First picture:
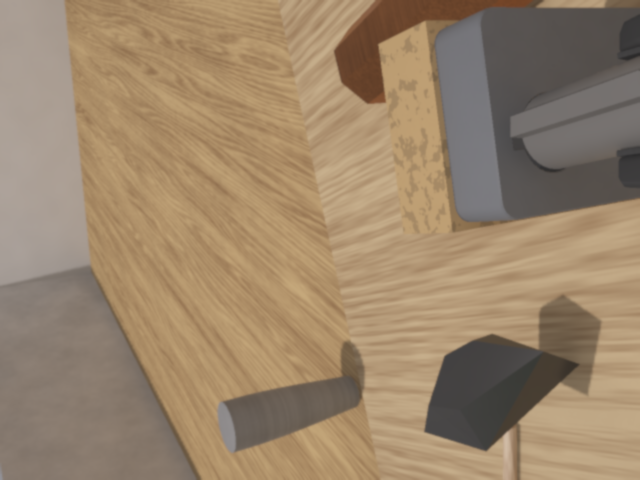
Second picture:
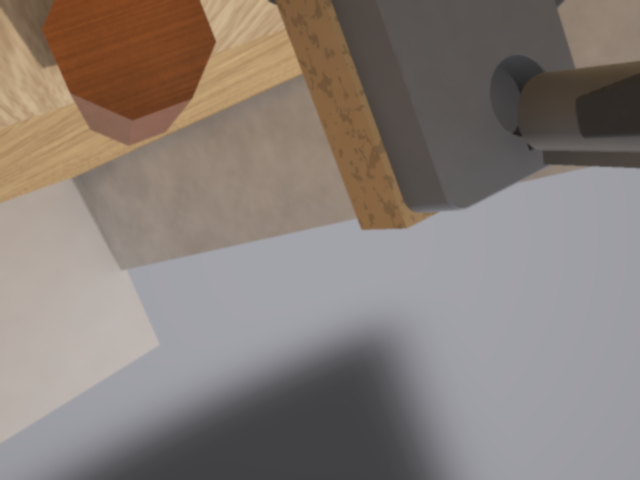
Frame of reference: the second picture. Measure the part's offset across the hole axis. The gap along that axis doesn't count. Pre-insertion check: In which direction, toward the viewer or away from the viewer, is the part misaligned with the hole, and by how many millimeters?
Away from the viewer, 0.8 mm
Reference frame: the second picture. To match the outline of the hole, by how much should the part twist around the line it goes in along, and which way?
Anticlockwise, 10°.
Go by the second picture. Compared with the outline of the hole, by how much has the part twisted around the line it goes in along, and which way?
Clockwise, 10°.
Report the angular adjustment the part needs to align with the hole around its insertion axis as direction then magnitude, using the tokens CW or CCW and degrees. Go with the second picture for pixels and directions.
CCW 10
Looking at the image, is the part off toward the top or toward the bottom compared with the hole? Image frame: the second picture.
It's off toward the bottom of the image.
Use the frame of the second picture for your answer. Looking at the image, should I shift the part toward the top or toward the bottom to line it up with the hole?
Shift it toward the top of the image.
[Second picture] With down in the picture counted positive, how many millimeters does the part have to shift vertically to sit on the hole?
-4.6 mm
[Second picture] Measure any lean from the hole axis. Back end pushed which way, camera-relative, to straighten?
Away from the camera.
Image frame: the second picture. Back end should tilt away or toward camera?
away
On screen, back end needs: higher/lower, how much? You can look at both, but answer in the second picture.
Higher, 7°
